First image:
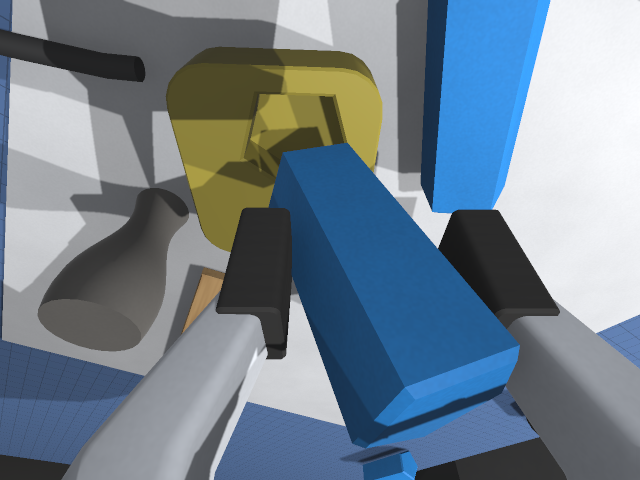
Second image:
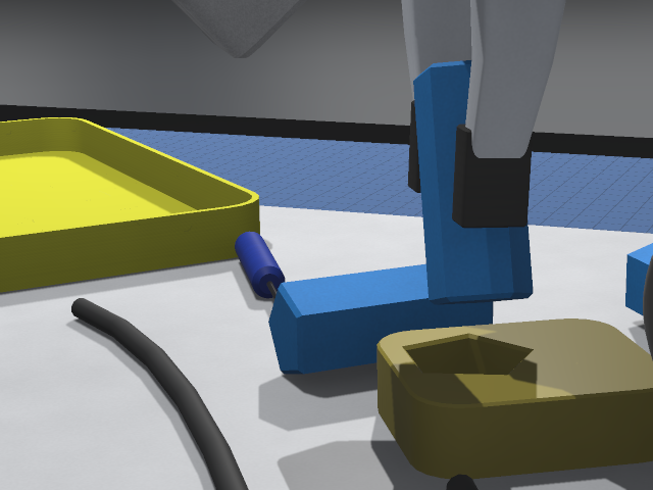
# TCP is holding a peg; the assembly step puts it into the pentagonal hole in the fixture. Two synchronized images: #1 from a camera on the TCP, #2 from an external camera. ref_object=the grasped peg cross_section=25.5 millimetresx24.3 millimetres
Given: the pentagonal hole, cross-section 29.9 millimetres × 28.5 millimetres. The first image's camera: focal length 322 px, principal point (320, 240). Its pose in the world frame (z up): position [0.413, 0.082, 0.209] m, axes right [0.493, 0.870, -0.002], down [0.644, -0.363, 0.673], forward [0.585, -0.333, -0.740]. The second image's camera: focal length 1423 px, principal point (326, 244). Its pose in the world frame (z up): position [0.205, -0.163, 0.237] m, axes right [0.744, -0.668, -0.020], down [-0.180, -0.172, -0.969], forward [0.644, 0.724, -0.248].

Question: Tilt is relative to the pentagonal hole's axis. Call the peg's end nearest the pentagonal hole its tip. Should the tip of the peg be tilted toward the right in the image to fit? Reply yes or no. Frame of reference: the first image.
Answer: yes
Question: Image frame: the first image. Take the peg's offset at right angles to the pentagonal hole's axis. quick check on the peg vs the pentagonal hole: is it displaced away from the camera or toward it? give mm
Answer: away from the camera, 5 mm
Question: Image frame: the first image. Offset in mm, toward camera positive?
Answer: -5 mm
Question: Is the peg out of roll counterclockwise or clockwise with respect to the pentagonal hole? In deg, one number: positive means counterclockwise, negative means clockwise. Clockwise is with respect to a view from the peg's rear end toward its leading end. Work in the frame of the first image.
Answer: 1
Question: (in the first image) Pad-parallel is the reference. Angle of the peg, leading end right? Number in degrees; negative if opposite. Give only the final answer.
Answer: -19
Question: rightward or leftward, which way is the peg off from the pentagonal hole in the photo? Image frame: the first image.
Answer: rightward
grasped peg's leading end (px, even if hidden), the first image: (314, 184)
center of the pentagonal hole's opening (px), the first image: (295, 145)
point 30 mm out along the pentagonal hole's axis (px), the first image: (287, 212)
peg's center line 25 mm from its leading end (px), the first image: (352, 250)
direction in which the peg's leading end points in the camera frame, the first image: [-0.32, -0.65, 0.68]
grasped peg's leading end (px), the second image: (480, 301)
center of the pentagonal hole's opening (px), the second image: (466, 354)
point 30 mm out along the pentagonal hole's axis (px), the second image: (467, 233)
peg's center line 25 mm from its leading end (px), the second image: (473, 198)
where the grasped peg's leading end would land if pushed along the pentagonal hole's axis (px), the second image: (480, 346)
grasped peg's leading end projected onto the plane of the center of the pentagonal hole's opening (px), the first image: (314, 162)
